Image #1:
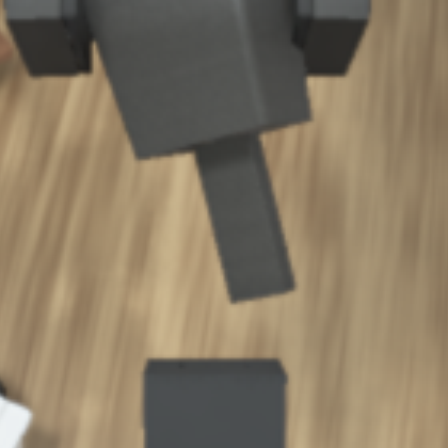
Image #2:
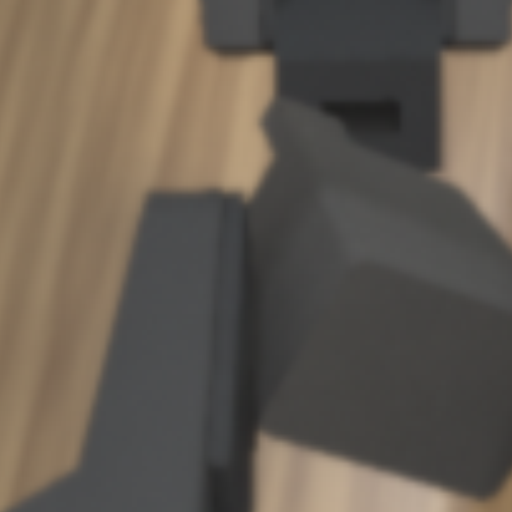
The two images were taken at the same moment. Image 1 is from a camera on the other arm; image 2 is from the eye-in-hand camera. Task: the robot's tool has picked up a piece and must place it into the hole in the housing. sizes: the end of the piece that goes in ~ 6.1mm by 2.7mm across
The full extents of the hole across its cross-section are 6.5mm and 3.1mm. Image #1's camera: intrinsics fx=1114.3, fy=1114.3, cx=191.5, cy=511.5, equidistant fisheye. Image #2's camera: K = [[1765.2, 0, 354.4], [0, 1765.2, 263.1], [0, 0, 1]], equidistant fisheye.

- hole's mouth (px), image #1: [214, 365]
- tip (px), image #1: [263, 296]
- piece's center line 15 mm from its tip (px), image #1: [226, 143]
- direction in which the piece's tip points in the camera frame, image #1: [0.24, 0.94, 0.25]
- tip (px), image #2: [299, 120]
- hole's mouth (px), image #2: [359, 117]
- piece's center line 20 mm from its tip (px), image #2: [363, 253]
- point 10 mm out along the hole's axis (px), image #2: [360, 175]
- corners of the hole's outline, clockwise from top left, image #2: [318, 101], [399, 99], [399, 133], [319, 135]
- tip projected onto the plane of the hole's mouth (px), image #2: [301, 81]
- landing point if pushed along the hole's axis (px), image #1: [262, 370]
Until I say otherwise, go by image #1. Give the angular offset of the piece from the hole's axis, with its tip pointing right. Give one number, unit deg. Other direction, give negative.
+14
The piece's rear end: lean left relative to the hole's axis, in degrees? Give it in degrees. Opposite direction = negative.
+14
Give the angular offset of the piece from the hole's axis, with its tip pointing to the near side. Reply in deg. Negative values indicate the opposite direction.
+1
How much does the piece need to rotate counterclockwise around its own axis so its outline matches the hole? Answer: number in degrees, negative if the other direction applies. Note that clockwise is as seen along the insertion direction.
+30
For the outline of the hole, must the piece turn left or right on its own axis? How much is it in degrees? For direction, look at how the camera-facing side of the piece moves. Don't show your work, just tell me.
30° right
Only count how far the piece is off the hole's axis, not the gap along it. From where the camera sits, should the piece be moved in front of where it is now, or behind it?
behind
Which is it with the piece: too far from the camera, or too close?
Too close to the camera, 3.1 mm.
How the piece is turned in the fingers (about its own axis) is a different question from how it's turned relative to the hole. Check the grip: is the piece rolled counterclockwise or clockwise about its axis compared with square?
clockwise
